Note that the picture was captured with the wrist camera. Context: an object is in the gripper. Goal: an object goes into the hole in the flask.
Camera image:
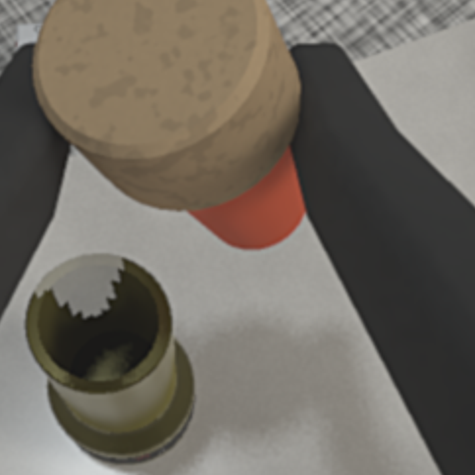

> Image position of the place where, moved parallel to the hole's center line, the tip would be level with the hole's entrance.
[247, 243]
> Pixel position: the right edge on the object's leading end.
[308, 190]
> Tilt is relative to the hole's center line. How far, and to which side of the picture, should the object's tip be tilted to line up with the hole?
17° to the left
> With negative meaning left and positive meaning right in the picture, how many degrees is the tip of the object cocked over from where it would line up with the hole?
17°
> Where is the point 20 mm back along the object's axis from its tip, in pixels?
[216, 142]
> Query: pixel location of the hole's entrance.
[98, 322]
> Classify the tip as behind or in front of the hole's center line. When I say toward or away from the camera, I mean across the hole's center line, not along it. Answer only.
behind
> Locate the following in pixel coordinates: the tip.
[255, 198]
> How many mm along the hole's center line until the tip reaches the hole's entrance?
Hard to tell when looking along the axis: about 11 to 27 mm. A look from the side would help.
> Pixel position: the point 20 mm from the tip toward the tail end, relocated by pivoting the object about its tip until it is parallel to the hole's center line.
[266, 139]
